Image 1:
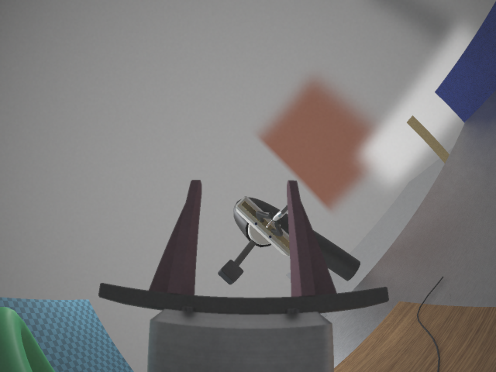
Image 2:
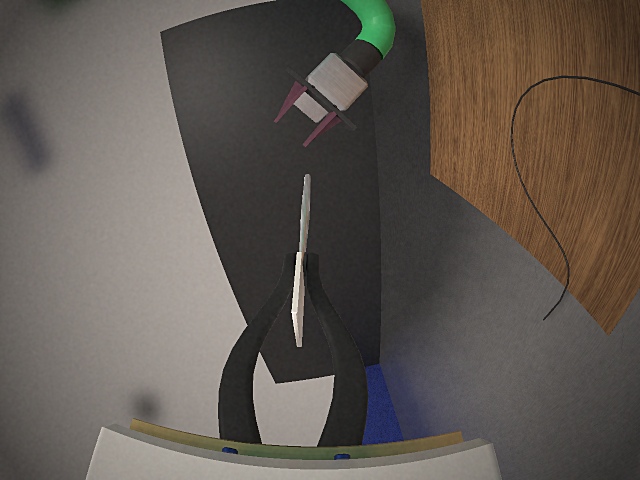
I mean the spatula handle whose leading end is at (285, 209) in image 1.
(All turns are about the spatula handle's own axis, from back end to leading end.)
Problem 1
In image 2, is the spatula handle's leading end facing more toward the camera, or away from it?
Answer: Away
